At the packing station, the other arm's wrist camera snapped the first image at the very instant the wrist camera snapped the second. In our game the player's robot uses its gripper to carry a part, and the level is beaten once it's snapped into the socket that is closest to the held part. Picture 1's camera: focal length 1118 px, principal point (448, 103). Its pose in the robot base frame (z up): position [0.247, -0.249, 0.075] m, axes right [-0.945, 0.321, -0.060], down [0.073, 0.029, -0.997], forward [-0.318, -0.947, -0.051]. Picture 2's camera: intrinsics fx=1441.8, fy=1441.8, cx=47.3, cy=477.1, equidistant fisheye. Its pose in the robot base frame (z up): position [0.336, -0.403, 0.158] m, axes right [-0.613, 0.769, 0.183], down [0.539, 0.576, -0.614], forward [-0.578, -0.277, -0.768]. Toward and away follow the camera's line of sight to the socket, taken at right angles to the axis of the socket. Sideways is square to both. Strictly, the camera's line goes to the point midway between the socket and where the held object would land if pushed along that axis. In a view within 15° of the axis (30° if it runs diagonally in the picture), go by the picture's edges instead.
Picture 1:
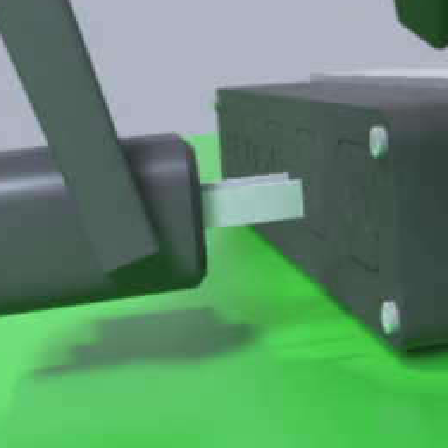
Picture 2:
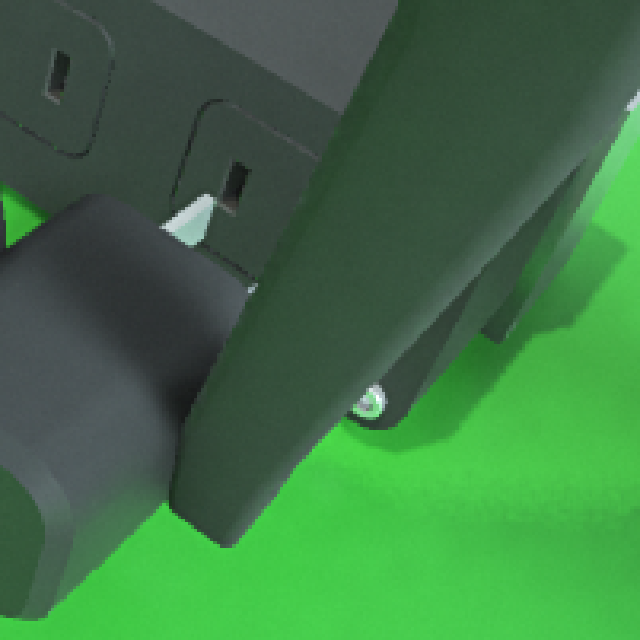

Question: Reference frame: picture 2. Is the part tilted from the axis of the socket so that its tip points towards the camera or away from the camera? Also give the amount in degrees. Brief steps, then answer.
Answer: If it were straight, the part would be seen about 43° from end-on
It's seen about 44° from end-on
Its tail end leans 44 - 43 = 1° away from the camera, so its tip points towards the camera
=> Towards, 1°

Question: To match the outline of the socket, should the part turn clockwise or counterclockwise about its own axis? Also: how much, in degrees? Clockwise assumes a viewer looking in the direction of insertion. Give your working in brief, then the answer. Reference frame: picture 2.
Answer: Across its tip, its midline runs from (201, 211) to (296, 276)
Matched to the socket, that would run from (201, 211) to (296, 276)
So it's rolled about 0°
=> 0°

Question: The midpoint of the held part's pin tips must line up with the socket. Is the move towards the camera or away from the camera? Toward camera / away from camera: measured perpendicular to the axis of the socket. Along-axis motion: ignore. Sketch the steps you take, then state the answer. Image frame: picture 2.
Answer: Picture 2: tip at (248, 243), socket at (273, 213)
Picture 1: tip at (297, 193), socket at (356, 203)
Let g be the gap along the axis, d the offset away from picture 2's camera, and s the offset downward in picture 2
s ≈ 0.9 mm
In picture 2 it looks 4.6 mm out along the axis: 0.66 g + 0.75 d = 4.6
In picture 1 it looks 10.4 mm out along the axis: 0.97 g + 0.12 d - 0.2 s = 10.4
Solving: g = 11.4 mm, d = -3.9 mm
=> Away

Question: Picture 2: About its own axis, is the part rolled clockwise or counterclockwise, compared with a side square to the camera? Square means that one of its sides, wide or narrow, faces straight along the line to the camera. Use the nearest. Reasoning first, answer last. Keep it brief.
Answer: Across its tip, its midline runs from (201, 211) to (296, 276)
Square to the camera, that would run from (210, 197) to (286, 289)
So it's rolled about 23° counterclockwise
=> Counterclockwise
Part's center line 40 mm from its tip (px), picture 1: (62, 223)
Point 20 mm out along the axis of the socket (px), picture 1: (248, 215)
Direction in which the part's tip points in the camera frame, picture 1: [0.95, -0.10, 0.30]
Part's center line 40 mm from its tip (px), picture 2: (34, 419)
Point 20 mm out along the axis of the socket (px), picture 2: (186, 284)
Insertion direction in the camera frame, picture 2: [0.61, -0.54, 0.58]
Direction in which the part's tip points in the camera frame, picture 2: [0.63, -0.55, 0.55]
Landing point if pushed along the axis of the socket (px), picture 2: (295, 204)
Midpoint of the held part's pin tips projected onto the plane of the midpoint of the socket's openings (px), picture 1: (358, 187)
